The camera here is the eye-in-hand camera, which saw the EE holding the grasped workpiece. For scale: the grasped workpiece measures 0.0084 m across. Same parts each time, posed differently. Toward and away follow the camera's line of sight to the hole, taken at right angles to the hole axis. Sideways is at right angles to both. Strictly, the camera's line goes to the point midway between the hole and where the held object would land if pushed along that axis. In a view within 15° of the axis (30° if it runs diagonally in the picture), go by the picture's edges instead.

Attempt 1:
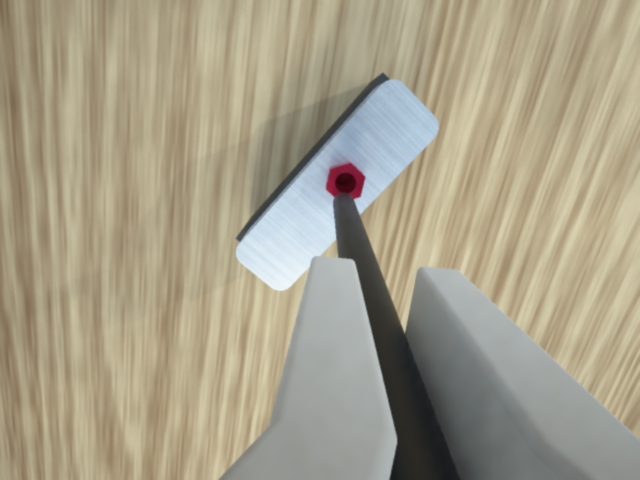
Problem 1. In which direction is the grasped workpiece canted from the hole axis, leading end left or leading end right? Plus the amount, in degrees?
0.7 degrees right
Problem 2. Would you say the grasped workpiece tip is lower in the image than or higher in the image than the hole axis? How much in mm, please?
6 mm lower
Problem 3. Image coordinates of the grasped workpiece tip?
(343, 203)
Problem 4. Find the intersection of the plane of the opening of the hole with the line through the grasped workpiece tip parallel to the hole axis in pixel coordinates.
(342, 197)
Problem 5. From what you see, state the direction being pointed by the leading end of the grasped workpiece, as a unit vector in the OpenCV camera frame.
[0.01, -0.30, 0.96]

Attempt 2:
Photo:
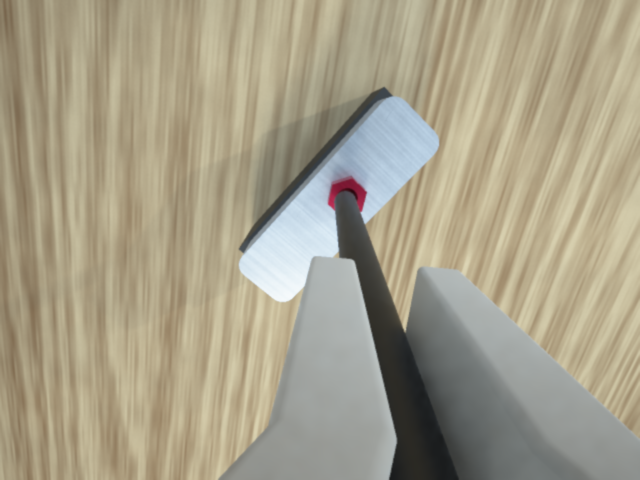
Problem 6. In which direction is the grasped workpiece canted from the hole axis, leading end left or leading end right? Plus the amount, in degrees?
0.9 degrees right
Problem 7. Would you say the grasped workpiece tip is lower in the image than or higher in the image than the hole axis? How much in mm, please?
1 mm higher
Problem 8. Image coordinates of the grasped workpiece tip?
(345, 201)
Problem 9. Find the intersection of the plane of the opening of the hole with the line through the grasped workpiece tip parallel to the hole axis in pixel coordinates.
(343, 196)
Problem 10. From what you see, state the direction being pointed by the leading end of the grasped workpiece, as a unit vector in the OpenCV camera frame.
[0.02, -0.30, 0.95]

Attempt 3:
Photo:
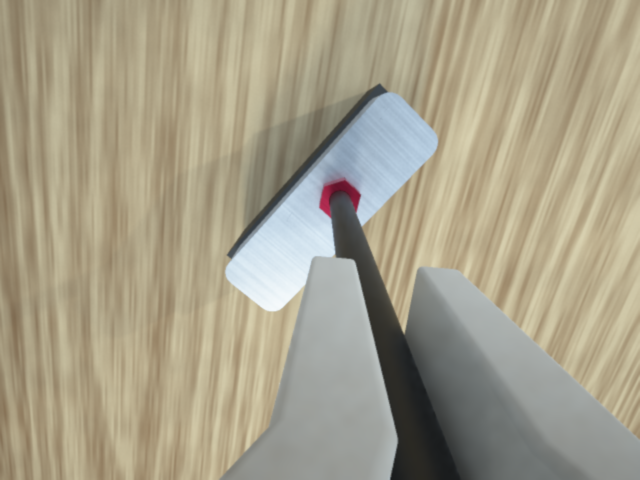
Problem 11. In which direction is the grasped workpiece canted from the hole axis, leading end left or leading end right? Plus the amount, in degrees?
0.0 degrees
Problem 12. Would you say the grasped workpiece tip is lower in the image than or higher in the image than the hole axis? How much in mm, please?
0 mm
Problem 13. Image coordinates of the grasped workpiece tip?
(340, 201)
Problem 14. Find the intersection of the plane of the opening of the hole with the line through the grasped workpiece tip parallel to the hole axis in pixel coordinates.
(340, 201)
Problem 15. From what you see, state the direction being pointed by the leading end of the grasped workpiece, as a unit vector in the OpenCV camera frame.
[0.00, -0.30, 0.95]

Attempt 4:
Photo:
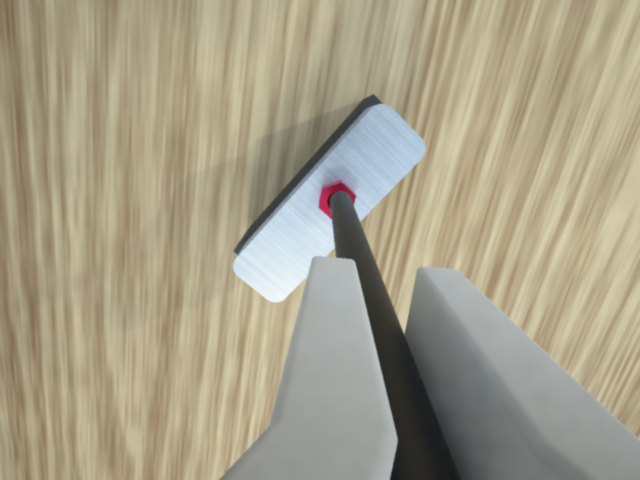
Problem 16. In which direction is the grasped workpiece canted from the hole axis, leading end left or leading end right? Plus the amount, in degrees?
0.1 degrees right
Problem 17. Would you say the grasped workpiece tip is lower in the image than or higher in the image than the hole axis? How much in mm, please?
3 mm higher
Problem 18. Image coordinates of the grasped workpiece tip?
(340, 201)
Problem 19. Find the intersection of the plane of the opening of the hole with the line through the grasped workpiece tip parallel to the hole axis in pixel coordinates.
(338, 194)
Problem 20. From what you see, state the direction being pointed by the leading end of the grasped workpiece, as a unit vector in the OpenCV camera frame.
[0.00, -0.30, 0.95]

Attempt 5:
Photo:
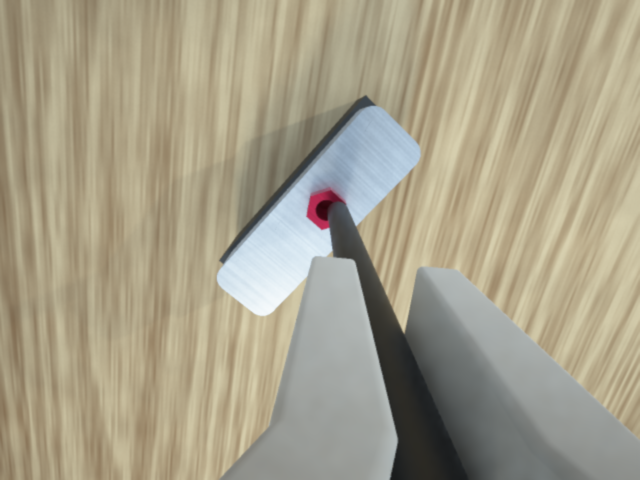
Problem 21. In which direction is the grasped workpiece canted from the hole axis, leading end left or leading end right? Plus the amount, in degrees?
0.5 degrees left
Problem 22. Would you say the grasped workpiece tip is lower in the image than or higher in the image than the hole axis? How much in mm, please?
0 mm
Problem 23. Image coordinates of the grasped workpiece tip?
(338, 212)
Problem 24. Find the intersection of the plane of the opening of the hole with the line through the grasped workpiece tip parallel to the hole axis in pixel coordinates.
(337, 209)
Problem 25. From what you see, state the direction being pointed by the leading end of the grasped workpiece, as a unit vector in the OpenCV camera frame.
[-0.01, -0.26, 0.97]

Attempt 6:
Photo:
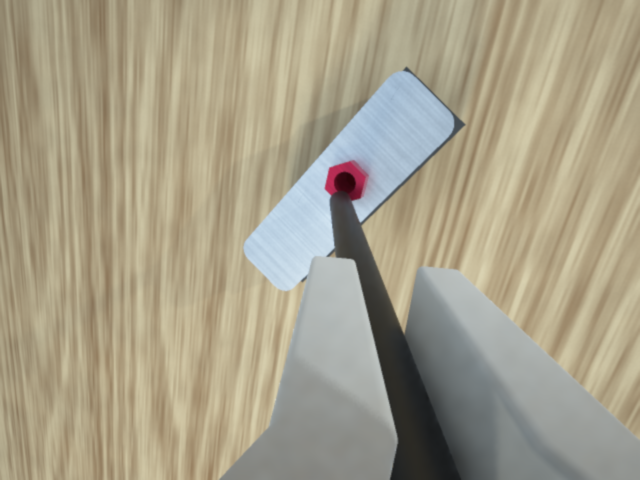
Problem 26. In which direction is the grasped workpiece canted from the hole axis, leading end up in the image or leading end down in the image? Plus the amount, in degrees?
10.6 degrees up
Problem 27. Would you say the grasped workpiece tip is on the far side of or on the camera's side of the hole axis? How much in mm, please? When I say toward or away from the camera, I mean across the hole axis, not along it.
5 mm to the far side
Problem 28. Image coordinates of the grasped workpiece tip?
(340, 201)
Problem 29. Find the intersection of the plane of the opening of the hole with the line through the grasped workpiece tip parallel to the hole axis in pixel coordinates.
(341, 201)
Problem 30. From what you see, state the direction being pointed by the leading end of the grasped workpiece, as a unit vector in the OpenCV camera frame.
[0.00, -0.30, 0.95]

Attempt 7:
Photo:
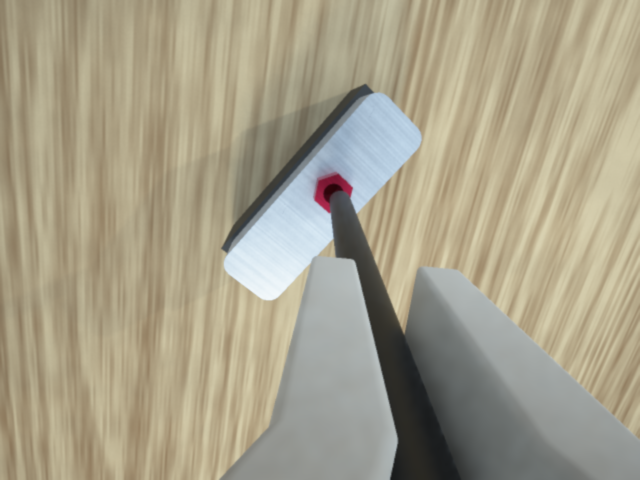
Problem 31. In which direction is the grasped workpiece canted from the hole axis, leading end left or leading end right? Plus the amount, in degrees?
4.6 degrees right
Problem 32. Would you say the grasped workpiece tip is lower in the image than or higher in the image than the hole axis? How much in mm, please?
1 mm lower
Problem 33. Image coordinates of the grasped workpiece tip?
(340, 201)
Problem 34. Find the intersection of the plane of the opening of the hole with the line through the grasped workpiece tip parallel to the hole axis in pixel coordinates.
(336, 195)
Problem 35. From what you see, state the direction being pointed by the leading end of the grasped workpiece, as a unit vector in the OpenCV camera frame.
[0.00, -0.30, 0.95]

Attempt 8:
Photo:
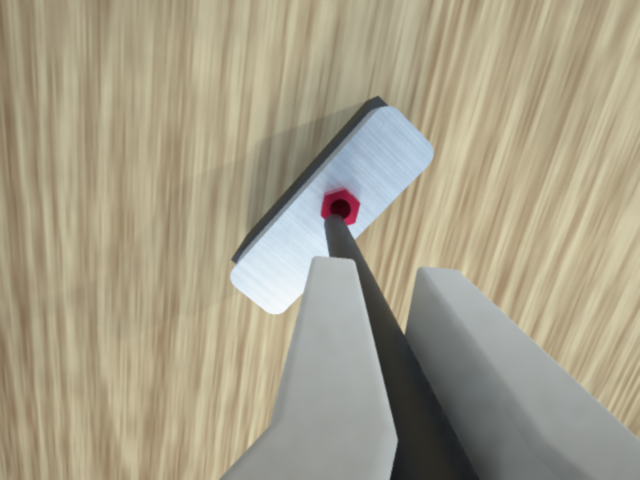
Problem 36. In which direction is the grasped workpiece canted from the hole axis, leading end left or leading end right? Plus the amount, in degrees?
1.2 degrees left
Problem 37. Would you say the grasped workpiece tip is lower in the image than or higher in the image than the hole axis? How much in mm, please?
4 mm lower
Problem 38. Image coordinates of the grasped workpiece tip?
(334, 224)
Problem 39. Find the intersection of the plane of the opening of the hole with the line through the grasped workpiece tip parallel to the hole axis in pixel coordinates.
(333, 220)
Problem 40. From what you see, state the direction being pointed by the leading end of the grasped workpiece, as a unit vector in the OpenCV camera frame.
[-0.02, -0.21, 0.98]
